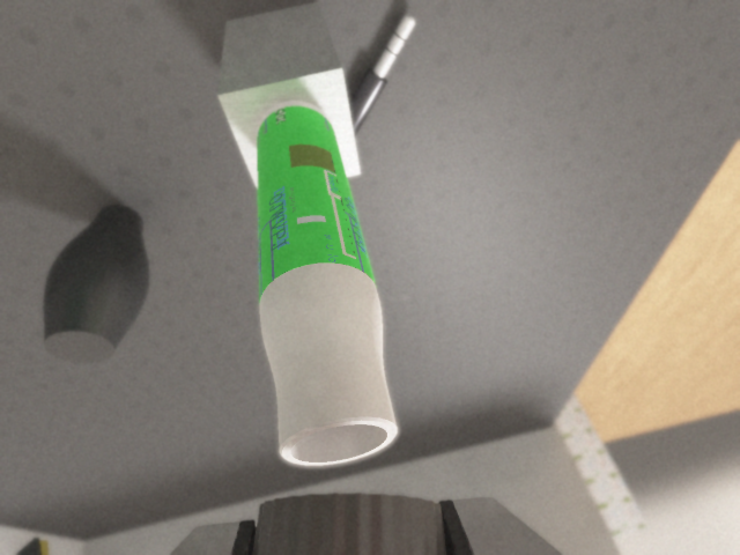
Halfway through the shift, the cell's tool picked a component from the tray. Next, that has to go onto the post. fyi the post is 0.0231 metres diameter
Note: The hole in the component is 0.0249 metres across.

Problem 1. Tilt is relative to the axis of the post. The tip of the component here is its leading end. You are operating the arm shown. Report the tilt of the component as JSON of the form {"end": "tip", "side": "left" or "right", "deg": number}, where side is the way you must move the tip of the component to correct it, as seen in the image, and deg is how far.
{"end": "tip", "side": "left", "deg": 10.8}
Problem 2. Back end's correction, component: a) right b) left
a
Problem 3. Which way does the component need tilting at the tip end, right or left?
Left
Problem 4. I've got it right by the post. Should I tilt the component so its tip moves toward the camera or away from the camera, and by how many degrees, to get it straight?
Tip away from the camera, 4.0°
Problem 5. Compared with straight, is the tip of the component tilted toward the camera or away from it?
The tip is tilted 4.0° toward the camera.
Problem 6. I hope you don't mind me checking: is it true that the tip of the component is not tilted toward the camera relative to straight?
No
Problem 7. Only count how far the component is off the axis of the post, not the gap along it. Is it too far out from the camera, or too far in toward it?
Too far in toward the camera, 6 mm.
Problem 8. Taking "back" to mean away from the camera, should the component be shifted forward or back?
back
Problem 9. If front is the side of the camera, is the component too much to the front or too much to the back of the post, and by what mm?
Too much to the front, 6 mm.
